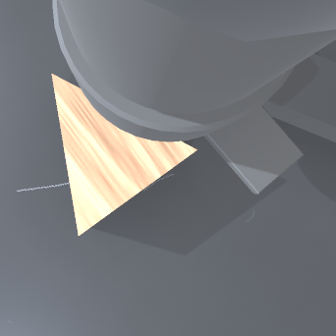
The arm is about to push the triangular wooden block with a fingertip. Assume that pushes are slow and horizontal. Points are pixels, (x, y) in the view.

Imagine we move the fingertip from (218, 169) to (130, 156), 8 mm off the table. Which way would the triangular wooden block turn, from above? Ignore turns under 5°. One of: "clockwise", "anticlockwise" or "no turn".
anticlockwise
